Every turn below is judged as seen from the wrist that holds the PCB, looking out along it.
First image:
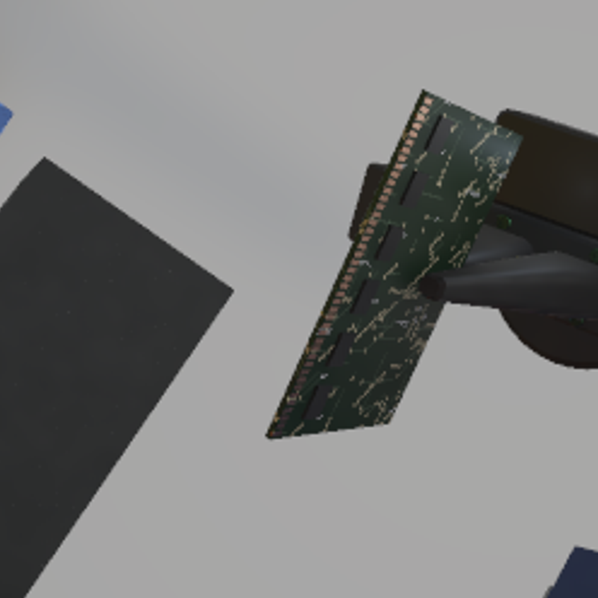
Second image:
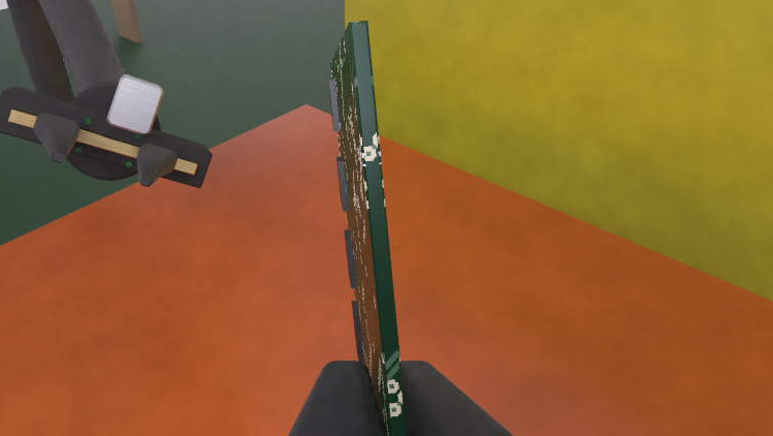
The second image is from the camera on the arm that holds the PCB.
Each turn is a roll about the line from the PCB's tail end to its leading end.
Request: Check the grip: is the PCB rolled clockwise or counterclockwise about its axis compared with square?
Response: Counterclockwise
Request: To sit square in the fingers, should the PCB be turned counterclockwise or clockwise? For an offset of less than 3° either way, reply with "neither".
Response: Clockwise
